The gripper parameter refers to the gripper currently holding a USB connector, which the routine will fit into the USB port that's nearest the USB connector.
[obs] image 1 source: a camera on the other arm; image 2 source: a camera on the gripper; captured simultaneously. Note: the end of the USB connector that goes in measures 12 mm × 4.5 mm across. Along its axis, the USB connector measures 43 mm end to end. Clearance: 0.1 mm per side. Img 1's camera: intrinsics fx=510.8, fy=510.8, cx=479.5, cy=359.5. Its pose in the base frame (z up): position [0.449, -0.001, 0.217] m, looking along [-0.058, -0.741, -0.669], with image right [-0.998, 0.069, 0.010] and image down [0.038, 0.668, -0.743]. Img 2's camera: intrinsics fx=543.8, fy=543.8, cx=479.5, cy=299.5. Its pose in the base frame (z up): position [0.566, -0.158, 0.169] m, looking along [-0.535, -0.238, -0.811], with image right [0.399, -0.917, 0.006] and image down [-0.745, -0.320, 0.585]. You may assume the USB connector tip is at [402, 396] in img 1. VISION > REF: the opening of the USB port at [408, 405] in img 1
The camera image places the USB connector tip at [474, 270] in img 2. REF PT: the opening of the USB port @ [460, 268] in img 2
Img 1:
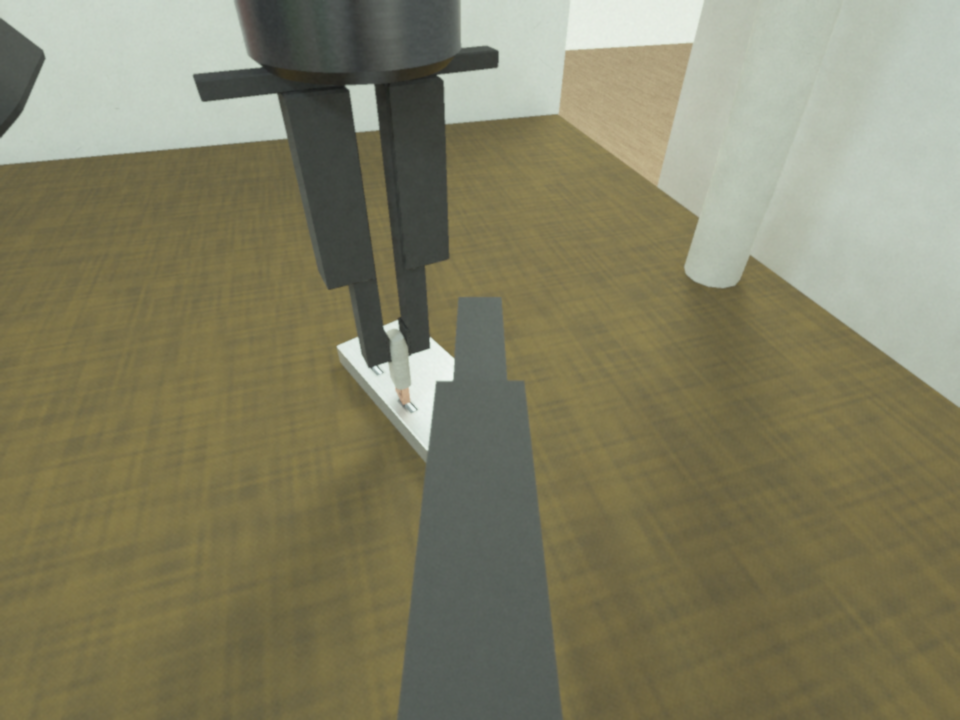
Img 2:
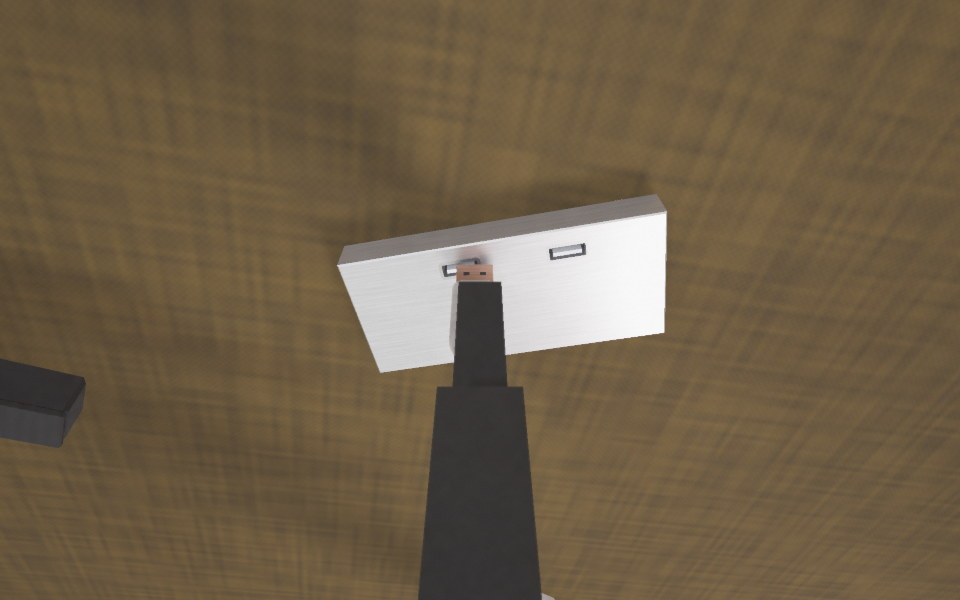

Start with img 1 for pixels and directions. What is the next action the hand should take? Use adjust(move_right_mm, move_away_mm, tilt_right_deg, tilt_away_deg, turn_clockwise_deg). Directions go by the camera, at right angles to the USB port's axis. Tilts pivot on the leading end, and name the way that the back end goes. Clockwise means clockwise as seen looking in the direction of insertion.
adjust(2.5, -4.4, 0, 0, -10)
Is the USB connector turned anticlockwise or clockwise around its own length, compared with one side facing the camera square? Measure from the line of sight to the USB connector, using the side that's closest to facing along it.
Anticlockwise
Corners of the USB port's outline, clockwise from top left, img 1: [399, 400], [406, 396], [418, 409], [411, 413]
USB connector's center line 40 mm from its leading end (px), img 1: [395, 340]
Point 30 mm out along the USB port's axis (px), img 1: [403, 364]
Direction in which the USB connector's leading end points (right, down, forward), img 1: [-0.01, 0.74, 0.67]
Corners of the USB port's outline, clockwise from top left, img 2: [441, 265], [476, 260], [479, 271], [444, 277]
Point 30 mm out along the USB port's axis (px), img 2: [458, 323]
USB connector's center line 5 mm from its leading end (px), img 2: [474, 278]
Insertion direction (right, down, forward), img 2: [-0.01, -0.59, 0.81]
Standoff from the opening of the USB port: 2.6 mm
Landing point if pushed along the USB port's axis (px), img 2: [474, 265]
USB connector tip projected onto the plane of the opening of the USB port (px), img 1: [403, 399]
